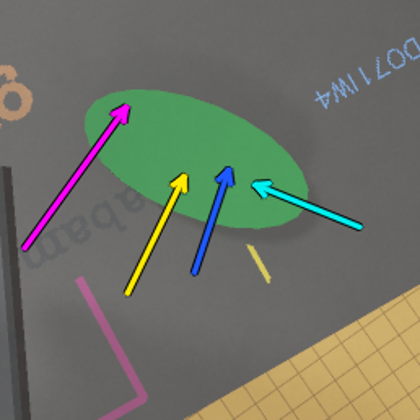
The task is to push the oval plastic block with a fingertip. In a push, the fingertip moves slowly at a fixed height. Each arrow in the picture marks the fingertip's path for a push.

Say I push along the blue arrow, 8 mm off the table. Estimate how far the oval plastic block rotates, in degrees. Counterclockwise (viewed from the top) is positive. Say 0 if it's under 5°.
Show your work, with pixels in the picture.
The push goes from (194, 272) to (228, 169).
In the picture, it goes mostly up.
The center of mass is at (192, 159).
The push's line passes right of the center of mass.
Pushing up, right of the center of mass, turns it counterclockwise.
Answer: 32
